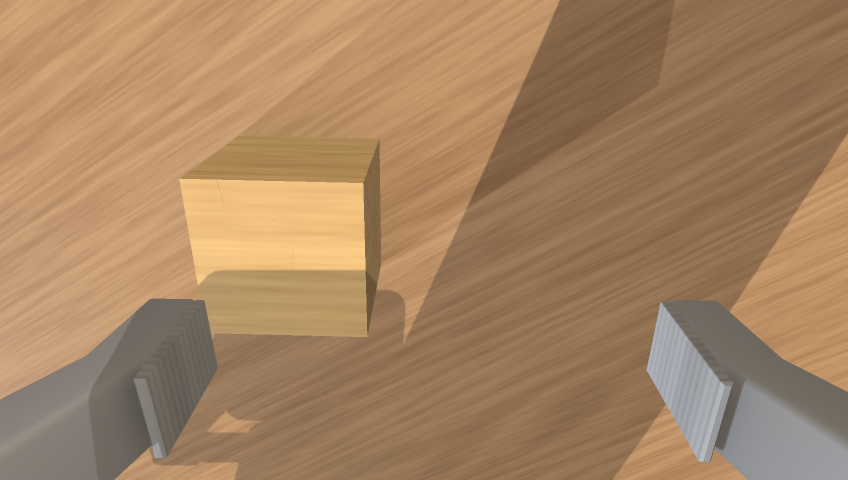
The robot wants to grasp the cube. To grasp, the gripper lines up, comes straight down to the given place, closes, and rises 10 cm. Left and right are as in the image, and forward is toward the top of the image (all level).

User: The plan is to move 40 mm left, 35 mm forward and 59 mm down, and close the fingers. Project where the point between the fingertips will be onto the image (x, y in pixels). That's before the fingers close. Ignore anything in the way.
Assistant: (288, 107)

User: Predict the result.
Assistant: The fingers miss it, and close on air.

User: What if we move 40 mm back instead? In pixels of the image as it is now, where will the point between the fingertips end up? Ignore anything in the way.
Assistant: (430, 476)

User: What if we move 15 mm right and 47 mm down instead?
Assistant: (483, 240)
